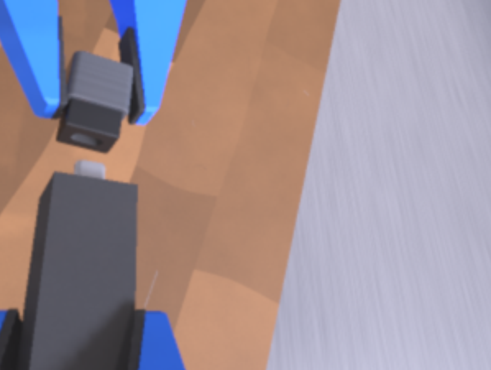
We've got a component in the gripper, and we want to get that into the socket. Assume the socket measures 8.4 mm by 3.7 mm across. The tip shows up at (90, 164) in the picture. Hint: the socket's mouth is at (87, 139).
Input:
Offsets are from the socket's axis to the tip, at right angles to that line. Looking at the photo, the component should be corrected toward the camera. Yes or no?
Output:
No

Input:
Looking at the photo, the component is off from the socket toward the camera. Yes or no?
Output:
Yes

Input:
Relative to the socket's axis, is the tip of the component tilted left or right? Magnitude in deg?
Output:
left, 4°

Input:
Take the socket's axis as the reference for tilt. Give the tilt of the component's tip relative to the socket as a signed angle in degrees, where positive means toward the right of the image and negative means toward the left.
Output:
-4°

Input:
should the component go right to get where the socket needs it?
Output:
no

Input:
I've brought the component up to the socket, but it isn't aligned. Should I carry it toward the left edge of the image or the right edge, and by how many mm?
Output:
The left edge, 2 mm

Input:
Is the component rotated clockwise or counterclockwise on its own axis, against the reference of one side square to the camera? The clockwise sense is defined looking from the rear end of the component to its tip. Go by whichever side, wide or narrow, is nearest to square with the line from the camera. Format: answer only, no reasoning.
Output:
clockwise

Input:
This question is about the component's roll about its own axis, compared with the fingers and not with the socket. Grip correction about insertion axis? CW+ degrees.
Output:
-26°

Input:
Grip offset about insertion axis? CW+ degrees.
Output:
+26°
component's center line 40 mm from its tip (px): (75, 346)
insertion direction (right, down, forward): [0.01, -0.75, 0.66]
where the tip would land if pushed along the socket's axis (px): (96, 121)
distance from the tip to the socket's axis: 10 mm
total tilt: 4°
